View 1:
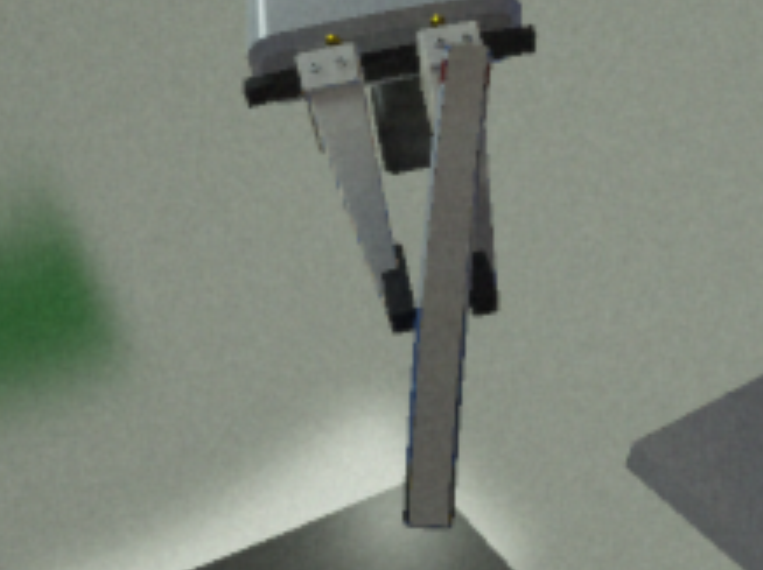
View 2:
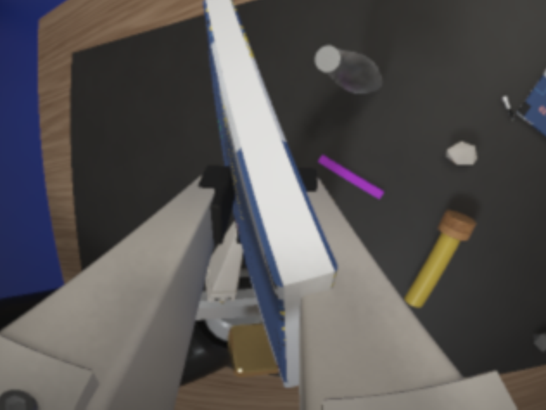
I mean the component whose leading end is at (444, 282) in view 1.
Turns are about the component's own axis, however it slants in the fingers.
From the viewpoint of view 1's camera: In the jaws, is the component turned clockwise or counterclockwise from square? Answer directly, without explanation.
clockwise
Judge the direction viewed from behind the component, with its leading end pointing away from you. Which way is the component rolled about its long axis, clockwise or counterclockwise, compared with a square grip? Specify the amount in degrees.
counterclockwise, 17°
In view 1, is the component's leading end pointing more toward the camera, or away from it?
toward
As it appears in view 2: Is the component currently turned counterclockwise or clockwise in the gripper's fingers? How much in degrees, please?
counterclockwise, 17°
